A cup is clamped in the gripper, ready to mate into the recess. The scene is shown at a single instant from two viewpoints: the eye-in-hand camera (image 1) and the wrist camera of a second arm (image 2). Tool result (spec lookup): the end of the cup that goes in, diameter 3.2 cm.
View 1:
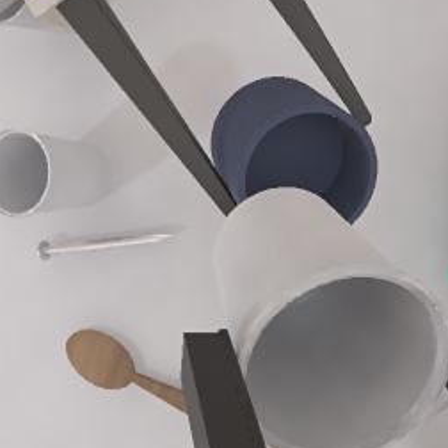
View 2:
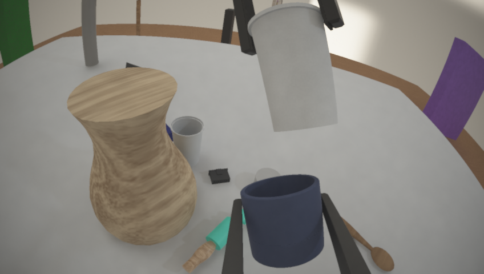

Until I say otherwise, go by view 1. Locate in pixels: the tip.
(279, 251)
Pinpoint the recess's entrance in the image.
(309, 177)
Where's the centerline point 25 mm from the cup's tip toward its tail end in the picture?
(306, 298)
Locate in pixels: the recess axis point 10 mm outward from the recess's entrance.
(320, 189)
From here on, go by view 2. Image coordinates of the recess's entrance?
(279, 184)
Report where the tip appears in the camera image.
(305, 127)
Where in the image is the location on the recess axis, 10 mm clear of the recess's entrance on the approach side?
(276, 165)
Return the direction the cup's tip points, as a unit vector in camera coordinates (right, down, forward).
[0.15, 0.99, 0.03]
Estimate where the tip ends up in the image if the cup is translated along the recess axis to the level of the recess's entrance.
(313, 178)
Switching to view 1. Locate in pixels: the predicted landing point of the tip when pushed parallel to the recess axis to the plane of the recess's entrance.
(253, 212)
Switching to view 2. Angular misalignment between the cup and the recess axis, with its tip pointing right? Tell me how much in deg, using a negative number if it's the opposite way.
-2
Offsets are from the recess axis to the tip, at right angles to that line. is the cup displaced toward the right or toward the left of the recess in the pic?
toward the right
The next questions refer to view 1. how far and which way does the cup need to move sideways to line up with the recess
14.7 mm right
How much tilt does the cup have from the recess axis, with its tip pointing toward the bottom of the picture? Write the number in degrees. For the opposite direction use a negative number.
0
